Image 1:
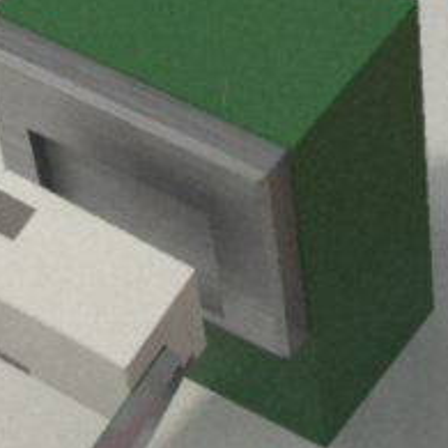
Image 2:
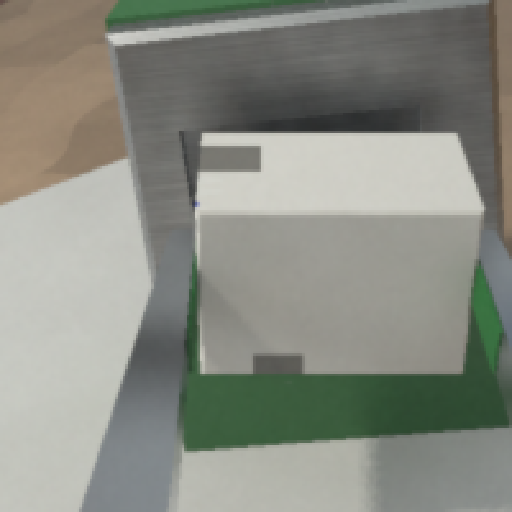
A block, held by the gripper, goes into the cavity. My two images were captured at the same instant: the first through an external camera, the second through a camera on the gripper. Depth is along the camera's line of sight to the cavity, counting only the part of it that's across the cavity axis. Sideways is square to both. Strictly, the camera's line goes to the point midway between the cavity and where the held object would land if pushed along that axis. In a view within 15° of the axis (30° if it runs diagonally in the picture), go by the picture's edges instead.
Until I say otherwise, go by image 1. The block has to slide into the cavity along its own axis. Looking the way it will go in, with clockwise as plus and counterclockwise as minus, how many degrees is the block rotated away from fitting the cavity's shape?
+7.3°
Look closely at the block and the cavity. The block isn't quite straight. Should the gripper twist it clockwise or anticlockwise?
anticlockwise
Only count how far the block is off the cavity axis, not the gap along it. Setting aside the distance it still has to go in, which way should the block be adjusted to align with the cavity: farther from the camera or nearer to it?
Farther
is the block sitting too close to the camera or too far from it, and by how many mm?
too close to the camera, 4 mm
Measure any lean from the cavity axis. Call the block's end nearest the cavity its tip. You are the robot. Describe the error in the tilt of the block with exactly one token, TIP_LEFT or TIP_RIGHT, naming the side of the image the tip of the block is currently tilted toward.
TIP_LEFT
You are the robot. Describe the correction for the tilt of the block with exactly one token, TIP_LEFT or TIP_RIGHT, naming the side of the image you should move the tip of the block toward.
TIP_RIGHT
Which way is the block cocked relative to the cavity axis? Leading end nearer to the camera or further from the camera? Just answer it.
Nearer
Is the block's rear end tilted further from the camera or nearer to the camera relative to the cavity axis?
Further
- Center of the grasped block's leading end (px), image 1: (109, 256)
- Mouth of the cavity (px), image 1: (126, 224)
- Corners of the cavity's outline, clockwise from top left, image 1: (26, 127), (208, 214), (224, 319), (50, 233)
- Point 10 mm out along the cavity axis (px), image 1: (98, 256)
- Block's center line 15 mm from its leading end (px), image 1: (69, 312)
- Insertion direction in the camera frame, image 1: [0.55, -0.67, 0.50]
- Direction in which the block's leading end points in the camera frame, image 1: [0.52, -0.76, 0.39]
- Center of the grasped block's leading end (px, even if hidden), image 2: (325, 211)
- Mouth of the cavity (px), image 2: (308, 200)
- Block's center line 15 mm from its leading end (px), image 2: (331, 258)
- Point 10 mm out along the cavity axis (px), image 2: (308, 223)
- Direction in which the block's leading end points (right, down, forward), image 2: [0.00, -0.48, 0.88]
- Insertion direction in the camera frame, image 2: [0.04, -0.36, 0.93]
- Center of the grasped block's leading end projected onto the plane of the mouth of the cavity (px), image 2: (324, 188)
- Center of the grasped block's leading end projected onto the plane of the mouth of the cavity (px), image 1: (138, 224)
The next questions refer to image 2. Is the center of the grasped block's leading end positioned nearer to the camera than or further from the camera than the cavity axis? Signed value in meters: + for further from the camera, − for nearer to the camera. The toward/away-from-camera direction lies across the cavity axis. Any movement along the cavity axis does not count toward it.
-0.002
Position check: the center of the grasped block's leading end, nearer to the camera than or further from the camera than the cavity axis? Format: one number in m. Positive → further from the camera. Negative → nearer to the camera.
-0.002
